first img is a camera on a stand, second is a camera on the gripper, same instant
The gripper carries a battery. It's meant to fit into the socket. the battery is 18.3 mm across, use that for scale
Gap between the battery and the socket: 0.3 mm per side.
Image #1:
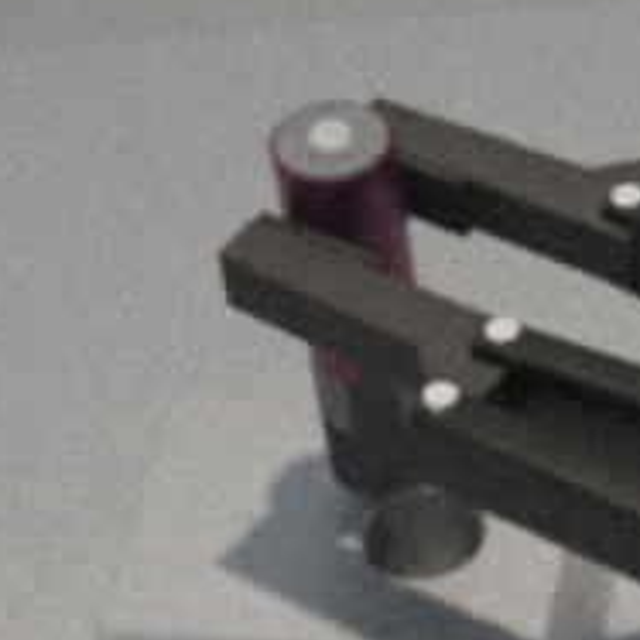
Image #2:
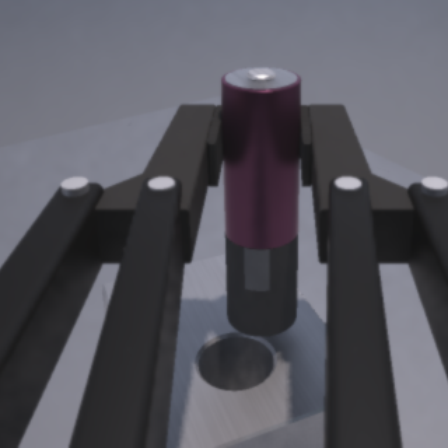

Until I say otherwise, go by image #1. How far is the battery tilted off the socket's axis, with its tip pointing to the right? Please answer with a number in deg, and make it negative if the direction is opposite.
+0.4
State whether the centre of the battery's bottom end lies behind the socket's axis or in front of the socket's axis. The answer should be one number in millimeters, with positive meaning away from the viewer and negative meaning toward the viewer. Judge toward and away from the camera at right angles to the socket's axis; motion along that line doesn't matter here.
+11.4
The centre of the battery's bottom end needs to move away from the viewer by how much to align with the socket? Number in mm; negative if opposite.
-11.4
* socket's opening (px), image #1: (422, 532)
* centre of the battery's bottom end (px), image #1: (388, 458)
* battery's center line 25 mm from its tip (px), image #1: (367, 341)
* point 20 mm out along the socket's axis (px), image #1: (407, 441)
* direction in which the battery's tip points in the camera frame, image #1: [0.03, 0.69, 0.72]
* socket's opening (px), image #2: (236, 359)
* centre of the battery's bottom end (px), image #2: (262, 314)
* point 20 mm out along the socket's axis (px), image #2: (234, 293)
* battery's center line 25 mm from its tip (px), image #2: (261, 231)
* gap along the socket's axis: 5.8 mm
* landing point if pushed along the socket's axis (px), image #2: (262, 332)
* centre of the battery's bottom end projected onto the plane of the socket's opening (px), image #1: (393, 484)
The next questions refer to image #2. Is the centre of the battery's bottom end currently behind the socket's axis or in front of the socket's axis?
behind
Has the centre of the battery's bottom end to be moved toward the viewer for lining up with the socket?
yes
